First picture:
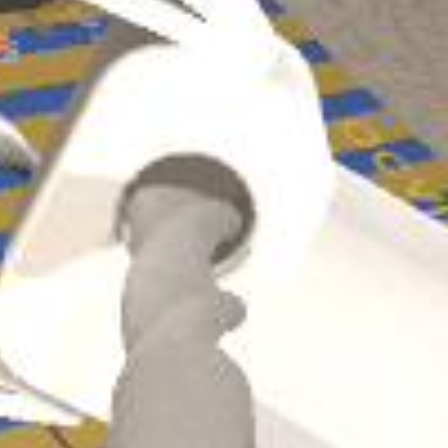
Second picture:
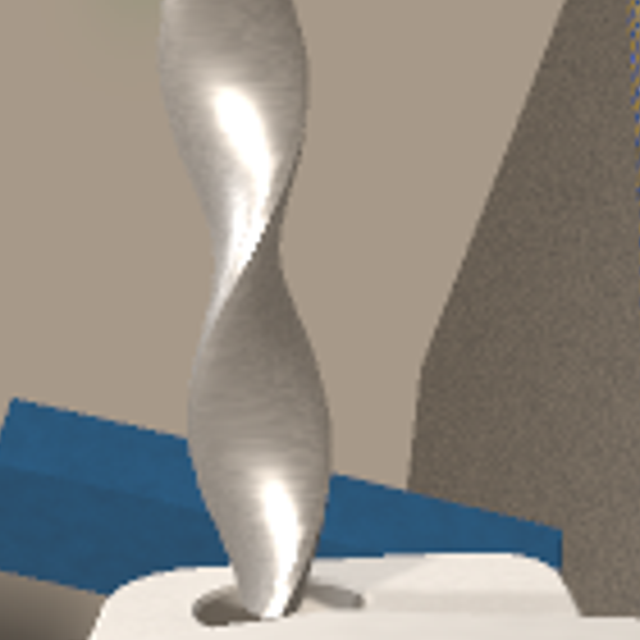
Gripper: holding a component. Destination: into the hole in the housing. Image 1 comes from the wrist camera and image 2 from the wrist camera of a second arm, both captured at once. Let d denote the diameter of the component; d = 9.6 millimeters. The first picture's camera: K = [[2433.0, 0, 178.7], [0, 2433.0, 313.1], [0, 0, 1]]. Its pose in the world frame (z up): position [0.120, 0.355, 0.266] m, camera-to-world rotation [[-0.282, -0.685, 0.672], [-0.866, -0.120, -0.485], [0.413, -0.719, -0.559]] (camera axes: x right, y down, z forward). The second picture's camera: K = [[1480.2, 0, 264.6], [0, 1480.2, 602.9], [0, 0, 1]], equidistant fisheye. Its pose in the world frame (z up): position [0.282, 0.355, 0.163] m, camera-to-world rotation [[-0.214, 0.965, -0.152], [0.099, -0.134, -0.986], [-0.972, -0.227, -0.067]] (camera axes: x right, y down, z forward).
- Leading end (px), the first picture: [185, 214]
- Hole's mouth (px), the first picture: [186, 221]
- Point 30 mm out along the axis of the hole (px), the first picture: [186, 333]
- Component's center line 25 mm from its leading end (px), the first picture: [183, 305]
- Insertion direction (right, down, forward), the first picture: [0.00, -0.32, 0.95]
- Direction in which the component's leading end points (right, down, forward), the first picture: [0.01, -0.32, 0.95]
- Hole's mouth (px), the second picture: [282, 603]
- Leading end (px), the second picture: [270, 596]
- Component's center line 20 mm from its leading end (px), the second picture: [250, 305]
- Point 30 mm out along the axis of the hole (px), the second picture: [251, 163]
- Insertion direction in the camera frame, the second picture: [0.07, 0.95, 0.31]
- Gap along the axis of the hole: 0.7 mm
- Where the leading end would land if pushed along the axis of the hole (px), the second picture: [271, 606]
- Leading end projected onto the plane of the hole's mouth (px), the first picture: [185, 212]
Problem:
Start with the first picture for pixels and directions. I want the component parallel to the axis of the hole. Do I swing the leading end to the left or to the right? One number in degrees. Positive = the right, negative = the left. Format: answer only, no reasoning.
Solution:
-0.2
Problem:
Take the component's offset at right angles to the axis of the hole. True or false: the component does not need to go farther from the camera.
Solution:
False
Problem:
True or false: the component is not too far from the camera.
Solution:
True
